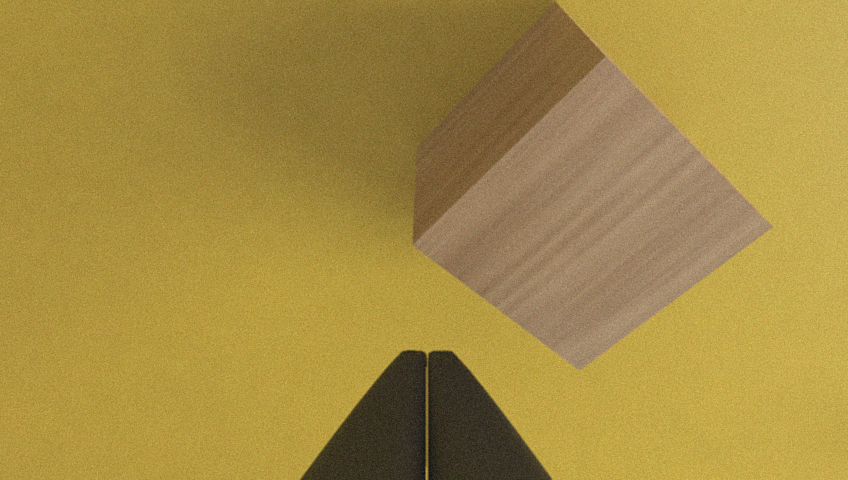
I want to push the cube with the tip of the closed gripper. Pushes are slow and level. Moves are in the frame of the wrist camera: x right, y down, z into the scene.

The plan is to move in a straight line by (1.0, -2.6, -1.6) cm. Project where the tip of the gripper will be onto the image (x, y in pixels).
(482, 231)

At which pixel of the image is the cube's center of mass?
(567, 181)

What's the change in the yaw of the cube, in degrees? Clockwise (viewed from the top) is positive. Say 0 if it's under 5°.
21
